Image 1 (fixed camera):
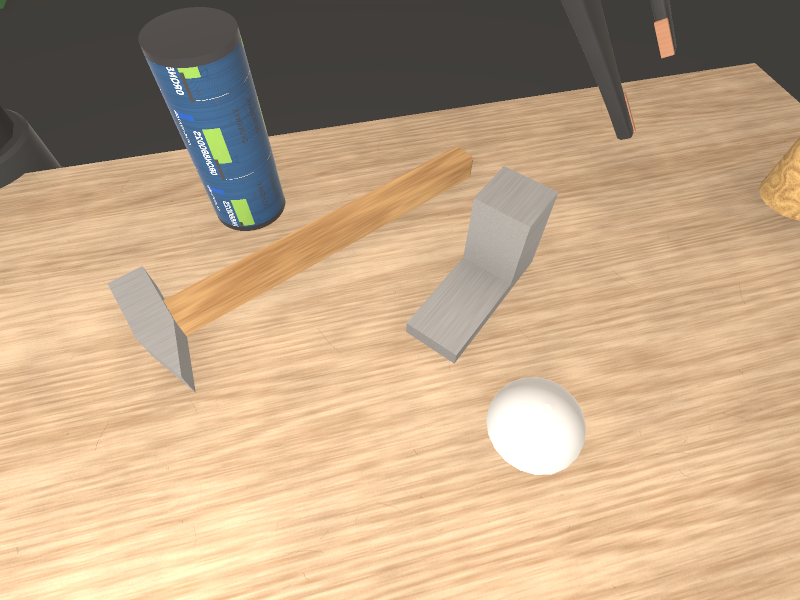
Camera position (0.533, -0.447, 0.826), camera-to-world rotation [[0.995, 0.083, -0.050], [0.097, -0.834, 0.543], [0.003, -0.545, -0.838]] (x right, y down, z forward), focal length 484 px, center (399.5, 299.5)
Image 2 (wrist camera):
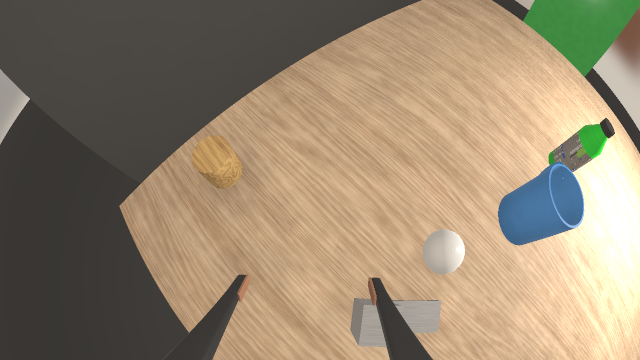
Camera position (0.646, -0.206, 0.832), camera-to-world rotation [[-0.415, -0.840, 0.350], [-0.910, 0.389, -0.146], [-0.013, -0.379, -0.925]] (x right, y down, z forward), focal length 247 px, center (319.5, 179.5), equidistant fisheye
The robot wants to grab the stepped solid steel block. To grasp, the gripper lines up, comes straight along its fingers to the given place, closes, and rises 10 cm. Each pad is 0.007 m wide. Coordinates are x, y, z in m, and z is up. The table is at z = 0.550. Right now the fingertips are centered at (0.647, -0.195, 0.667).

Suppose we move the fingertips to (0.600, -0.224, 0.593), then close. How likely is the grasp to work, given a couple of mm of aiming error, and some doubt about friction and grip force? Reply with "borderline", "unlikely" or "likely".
likely

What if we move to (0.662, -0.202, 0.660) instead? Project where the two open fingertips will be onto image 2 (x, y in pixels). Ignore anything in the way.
(253, 255) and (366, 257)

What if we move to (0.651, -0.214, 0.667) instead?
(271, 262) and (389, 262)

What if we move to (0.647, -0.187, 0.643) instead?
(248, 282) and (352, 285)

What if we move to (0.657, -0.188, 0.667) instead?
(234, 268) and (351, 272)
